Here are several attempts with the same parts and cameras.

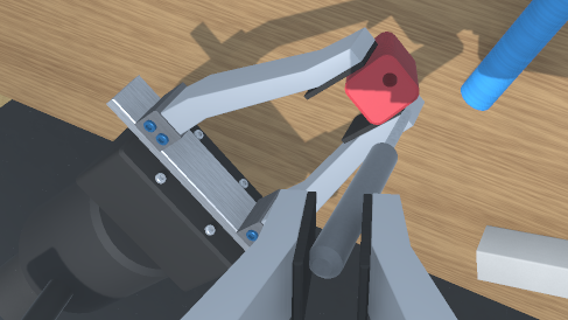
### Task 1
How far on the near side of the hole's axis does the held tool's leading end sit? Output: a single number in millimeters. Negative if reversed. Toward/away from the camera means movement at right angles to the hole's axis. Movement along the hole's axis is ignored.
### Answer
-1

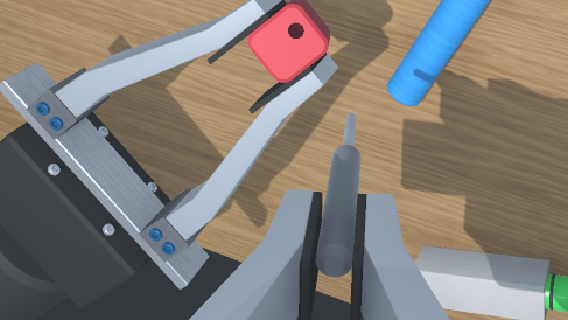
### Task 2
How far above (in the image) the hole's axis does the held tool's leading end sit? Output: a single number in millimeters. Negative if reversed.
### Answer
-28

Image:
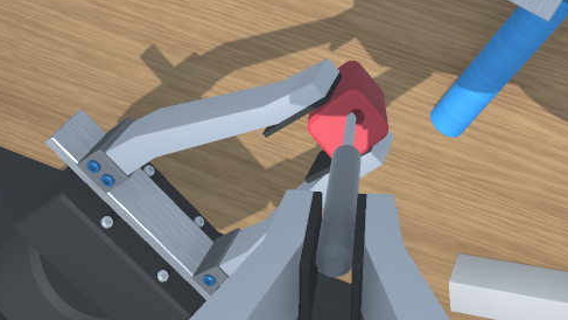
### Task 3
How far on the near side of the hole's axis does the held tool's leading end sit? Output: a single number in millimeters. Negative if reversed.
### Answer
1

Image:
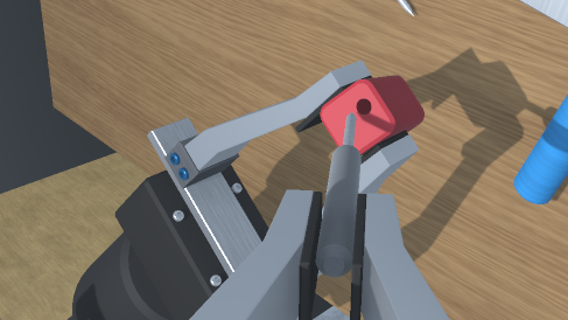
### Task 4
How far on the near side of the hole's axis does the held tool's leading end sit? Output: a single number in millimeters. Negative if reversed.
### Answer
-4
